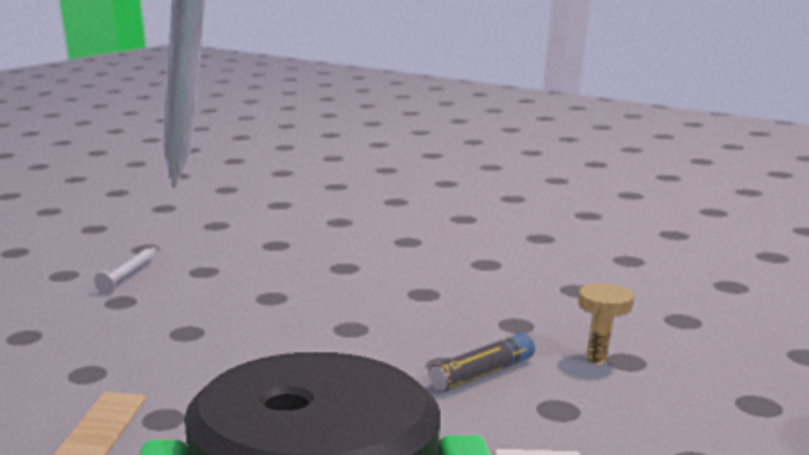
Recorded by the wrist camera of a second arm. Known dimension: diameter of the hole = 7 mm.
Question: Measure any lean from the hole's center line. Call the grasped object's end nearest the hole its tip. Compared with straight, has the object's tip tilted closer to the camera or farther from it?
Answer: Farther from the camera.
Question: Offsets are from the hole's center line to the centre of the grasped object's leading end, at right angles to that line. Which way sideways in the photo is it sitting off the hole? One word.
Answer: left
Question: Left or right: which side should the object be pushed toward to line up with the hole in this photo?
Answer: right
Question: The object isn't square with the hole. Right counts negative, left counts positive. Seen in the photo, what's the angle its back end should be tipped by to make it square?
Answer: 9°
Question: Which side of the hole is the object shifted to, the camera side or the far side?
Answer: The far side, 27.9 mm.
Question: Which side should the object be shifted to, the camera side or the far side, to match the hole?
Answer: The camera side, 27.9 mm.
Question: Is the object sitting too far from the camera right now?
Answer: Yes
